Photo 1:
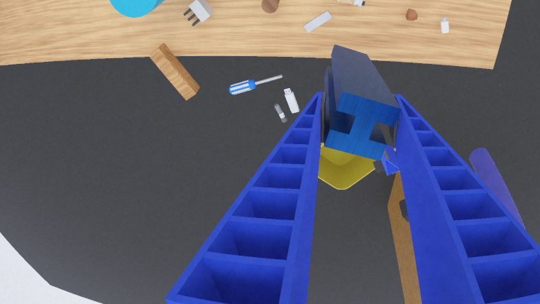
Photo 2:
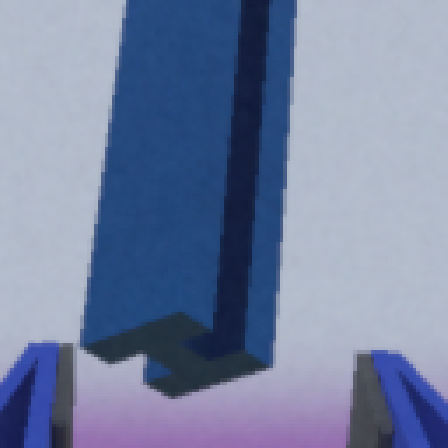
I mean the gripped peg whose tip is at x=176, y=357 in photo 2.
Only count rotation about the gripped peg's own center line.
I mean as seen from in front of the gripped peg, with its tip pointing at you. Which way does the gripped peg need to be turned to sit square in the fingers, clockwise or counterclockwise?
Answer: clockwise
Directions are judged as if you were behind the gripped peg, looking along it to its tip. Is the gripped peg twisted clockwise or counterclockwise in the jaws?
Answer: clockwise
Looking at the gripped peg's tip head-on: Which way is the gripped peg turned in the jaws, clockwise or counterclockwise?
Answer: counterclockwise
